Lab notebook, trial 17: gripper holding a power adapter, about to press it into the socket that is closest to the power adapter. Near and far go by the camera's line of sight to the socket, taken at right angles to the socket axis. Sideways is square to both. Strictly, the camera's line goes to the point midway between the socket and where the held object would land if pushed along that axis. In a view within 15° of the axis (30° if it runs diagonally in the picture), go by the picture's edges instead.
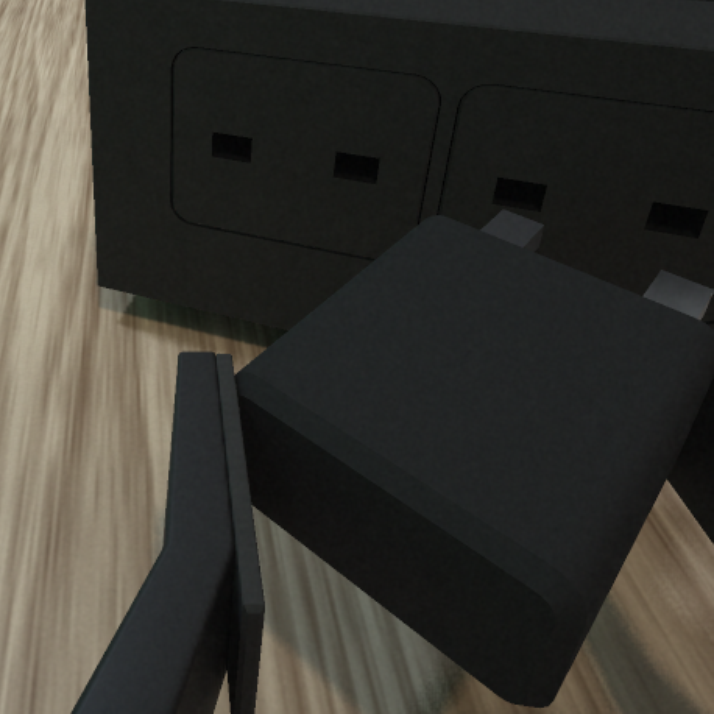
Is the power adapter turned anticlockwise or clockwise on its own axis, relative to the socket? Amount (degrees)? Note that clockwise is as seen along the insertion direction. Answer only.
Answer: 0°
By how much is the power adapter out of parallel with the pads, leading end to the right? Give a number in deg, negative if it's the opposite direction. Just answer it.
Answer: 45
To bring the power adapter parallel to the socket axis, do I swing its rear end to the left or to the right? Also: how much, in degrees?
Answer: 23° right
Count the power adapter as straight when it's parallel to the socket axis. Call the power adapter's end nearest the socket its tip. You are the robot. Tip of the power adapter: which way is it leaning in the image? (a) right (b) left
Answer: a
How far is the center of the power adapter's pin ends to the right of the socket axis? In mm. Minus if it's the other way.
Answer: -1.0
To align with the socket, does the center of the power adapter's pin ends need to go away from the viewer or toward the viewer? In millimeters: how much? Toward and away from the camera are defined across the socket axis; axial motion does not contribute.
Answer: 1.1 mm toward
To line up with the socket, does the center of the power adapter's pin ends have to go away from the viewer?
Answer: No
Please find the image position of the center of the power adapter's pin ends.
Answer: (598, 256)
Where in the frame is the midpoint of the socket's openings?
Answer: (595, 207)
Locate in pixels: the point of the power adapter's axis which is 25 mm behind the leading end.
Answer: (526, 342)
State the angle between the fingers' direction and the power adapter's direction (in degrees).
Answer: 45
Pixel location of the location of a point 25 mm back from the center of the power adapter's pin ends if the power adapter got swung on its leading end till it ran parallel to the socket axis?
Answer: (622, 371)
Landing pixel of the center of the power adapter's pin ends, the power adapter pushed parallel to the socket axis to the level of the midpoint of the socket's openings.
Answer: (589, 214)
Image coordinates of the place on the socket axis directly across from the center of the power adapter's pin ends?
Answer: (604, 248)
